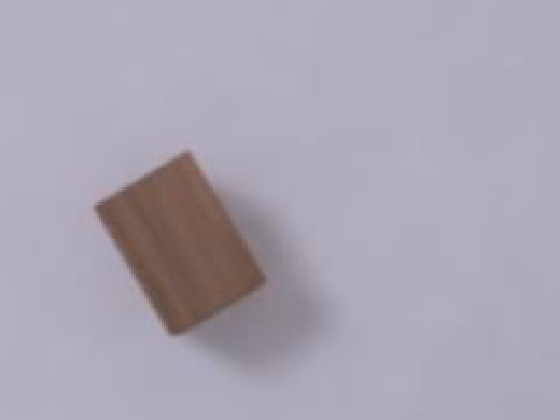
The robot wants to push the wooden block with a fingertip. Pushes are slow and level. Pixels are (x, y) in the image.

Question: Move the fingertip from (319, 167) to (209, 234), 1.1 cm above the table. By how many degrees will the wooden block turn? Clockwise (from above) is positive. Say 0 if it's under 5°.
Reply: 0

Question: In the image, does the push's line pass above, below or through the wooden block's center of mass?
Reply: Through it

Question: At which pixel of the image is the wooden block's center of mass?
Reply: (184, 248)

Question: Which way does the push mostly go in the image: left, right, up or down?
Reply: left
